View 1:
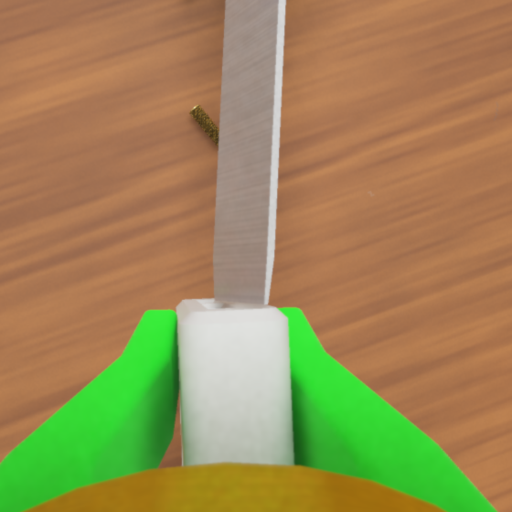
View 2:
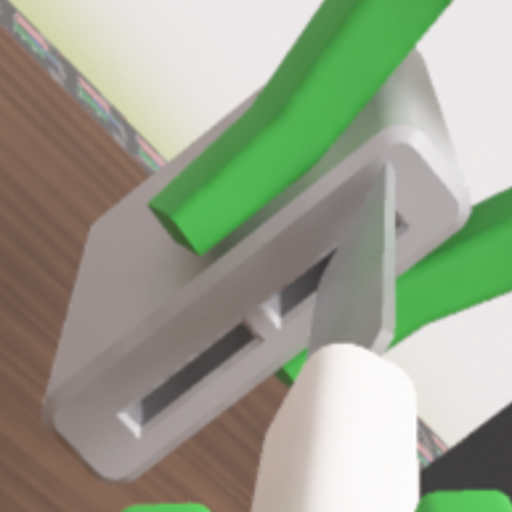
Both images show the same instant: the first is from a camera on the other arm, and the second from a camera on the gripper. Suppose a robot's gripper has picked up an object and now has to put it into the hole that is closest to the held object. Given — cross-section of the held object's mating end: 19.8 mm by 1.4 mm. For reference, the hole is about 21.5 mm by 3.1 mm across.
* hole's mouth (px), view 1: x=217, y=305
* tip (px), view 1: x=239, y=302
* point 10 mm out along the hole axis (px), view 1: x=215, y=252
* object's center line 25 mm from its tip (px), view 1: x=245, y=163
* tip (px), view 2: x=356, y=219
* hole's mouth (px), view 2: x=333, y=266
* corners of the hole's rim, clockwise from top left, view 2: x=266, y=304, x=387, y=210, x=401, y=226, x=280, y=321
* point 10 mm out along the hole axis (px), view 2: x=336, y=291
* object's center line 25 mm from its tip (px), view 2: x=351, y=271
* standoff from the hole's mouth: 0.7 mm
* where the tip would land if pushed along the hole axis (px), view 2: x=355, y=217
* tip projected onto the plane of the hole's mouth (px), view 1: x=239, y=306

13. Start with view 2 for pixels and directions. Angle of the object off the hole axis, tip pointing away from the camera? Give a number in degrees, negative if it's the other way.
+4.0

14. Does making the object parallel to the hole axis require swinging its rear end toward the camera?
no

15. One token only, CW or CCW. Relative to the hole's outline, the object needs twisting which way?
CW

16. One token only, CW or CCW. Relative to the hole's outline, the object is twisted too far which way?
CCW

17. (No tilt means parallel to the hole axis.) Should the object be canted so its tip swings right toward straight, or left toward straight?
Left

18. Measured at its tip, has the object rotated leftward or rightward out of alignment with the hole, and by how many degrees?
Rightward, 3.4°

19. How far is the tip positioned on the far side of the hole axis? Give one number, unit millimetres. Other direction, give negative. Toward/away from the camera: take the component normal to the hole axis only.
-6.5

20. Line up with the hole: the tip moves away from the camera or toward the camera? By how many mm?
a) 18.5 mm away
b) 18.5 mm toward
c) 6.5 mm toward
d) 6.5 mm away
d

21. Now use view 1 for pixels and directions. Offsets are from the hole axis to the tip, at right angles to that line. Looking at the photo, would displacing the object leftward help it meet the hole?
Yes

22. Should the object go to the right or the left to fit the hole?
It should go to the left.
